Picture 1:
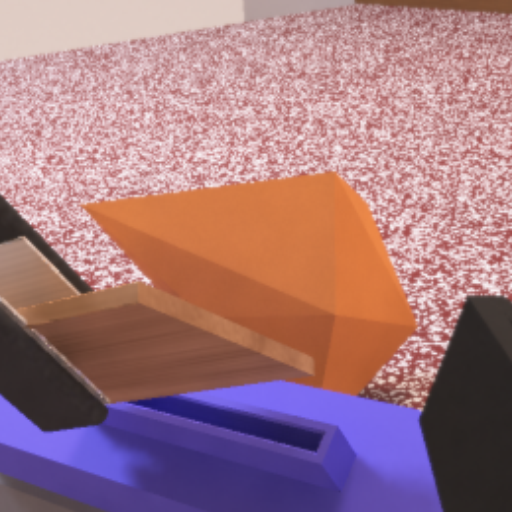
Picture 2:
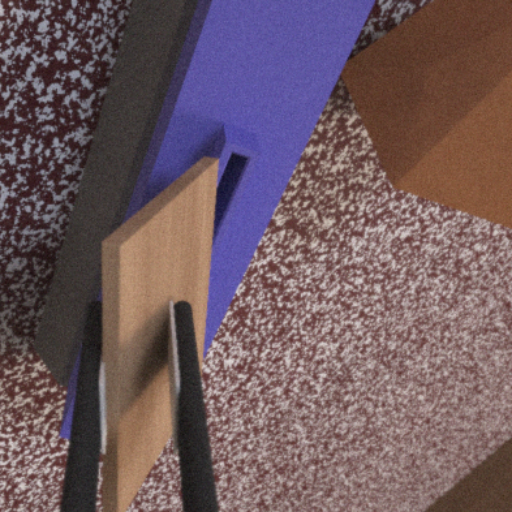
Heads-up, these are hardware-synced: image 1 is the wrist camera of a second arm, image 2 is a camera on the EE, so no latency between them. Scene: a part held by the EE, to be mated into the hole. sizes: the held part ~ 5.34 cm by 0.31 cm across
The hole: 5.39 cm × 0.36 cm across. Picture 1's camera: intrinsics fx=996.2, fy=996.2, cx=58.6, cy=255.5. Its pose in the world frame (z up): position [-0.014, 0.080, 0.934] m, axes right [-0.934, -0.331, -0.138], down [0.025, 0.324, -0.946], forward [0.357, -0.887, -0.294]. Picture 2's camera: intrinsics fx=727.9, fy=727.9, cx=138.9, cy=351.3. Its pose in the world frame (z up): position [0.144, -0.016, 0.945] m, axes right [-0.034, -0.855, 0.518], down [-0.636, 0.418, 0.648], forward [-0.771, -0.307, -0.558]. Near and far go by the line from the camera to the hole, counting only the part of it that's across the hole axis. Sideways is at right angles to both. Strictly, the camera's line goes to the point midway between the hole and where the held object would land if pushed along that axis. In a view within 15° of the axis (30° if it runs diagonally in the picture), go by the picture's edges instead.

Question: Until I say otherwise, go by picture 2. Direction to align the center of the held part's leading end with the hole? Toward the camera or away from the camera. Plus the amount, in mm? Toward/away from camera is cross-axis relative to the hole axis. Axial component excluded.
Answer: Toward, 0.7 mm

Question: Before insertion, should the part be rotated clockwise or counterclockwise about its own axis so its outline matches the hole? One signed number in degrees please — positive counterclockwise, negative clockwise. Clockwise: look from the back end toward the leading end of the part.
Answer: -18

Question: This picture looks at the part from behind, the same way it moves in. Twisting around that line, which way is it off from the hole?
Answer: Counterclockwise.

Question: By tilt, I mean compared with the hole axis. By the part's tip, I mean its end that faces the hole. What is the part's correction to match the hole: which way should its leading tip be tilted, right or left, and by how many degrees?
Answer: Left, 19 degrees

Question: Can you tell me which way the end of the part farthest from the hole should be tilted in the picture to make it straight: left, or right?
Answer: Right

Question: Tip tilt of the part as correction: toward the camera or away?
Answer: As correction, the tip should be tilted 9° toward the camera.

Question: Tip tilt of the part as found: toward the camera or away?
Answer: As found, the tip is tilted 9° away from the camera.
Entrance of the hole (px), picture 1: [188, 408]
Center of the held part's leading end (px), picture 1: [181, 386]
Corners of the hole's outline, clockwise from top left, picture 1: [84, 374], [322, 433], [315, 451], [76, 388]
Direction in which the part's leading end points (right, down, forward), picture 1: [0.64, 0.28, 0.71]
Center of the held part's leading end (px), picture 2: [202, 280]
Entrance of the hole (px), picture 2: [193, 266]
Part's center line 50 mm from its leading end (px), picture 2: [110, 398]
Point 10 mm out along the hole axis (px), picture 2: [194, 290]
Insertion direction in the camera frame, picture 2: [0.04, -0.61, 0.79]
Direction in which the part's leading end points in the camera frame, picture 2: [0.37, -0.46, 0.81]
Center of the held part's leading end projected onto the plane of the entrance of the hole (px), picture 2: [201, 268]
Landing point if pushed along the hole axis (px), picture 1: [192, 399]
